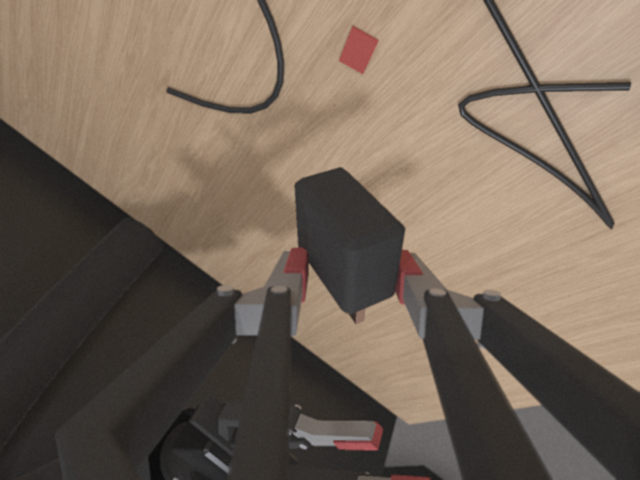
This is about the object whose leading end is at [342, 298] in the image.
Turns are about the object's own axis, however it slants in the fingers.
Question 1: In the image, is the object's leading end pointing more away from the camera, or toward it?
Away
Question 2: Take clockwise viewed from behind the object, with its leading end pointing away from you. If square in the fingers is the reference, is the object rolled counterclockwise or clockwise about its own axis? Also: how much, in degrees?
Counterclockwise, 28°
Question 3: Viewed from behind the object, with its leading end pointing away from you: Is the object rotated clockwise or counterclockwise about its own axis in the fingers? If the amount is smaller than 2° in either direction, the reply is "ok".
Counterclockwise
